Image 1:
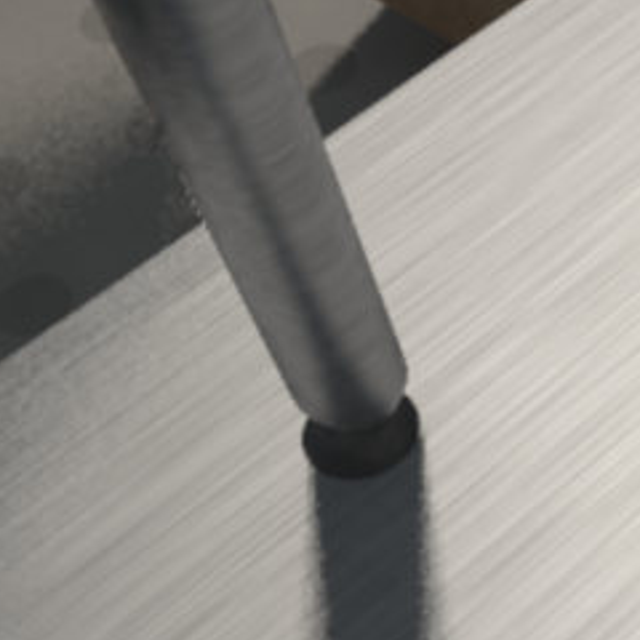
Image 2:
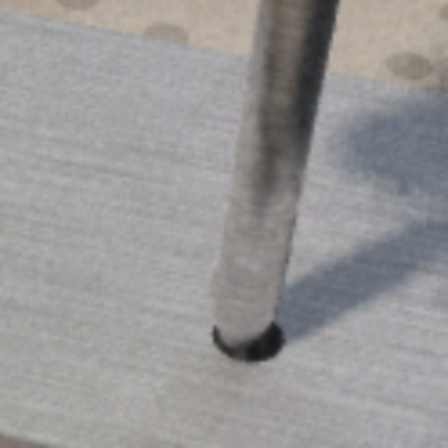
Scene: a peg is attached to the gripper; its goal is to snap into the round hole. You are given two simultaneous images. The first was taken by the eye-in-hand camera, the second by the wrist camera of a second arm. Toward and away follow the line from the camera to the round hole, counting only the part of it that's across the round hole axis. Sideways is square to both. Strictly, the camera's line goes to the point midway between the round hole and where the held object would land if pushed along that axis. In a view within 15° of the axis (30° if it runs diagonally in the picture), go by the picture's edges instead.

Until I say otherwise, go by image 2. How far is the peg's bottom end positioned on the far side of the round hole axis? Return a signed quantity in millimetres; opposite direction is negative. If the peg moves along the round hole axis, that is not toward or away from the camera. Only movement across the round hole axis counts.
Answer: -1
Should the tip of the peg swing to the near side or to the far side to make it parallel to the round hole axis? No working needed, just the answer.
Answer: Far side
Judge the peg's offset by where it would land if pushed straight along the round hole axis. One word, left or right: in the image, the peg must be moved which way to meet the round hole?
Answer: right
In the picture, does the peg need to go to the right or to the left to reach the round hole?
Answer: It needs to go to the right.
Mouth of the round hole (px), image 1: (361, 430)
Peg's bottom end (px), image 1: (364, 412)
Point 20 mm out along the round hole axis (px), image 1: (237, 205)
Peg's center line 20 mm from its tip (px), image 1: (270, 197)
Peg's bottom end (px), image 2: (238, 337)
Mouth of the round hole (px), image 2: (248, 337)
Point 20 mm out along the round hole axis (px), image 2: (282, 167)
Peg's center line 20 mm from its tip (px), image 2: (270, 155)
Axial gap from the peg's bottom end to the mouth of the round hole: 0 mm
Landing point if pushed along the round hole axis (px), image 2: (237, 340)
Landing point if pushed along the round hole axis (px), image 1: (365, 415)
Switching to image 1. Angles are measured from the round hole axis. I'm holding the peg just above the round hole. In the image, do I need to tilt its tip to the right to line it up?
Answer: Yes
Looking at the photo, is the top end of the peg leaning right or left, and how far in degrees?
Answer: Right, 2°
